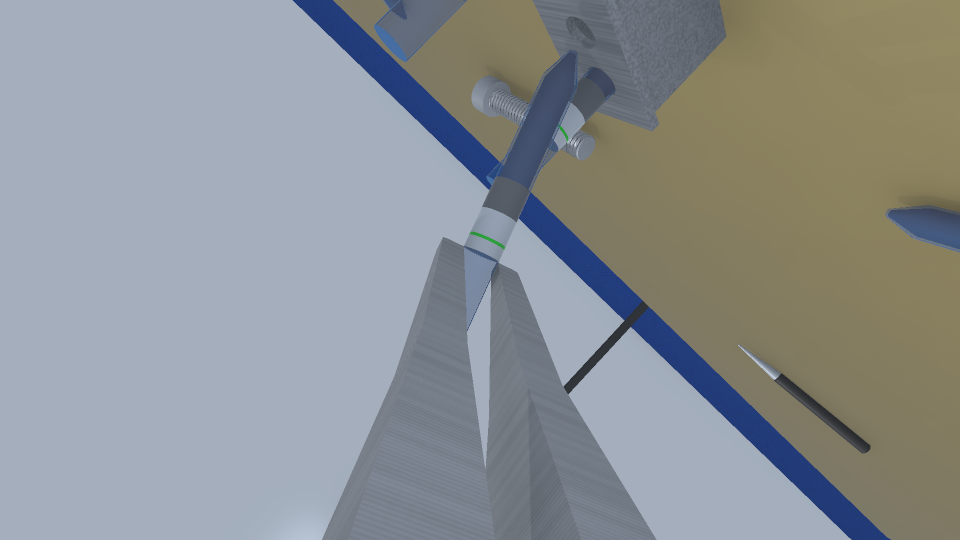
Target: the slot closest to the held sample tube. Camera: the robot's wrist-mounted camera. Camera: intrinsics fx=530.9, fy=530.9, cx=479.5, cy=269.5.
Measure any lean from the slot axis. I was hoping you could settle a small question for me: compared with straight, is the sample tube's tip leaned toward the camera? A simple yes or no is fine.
No

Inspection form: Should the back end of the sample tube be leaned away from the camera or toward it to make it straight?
The back end should be leaned 5° away from the camera.

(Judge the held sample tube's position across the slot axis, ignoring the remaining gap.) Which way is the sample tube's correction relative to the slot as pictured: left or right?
Left

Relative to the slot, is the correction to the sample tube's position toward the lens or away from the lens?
Away from the lens

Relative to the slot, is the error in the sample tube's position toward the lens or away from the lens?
Toward the lens

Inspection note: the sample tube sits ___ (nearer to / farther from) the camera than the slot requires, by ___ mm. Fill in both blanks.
Nearer to, 1.6 mm

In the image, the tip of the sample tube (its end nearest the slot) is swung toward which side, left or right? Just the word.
left

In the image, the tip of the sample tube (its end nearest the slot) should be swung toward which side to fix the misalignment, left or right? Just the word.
right

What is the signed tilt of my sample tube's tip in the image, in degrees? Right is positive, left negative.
-18°
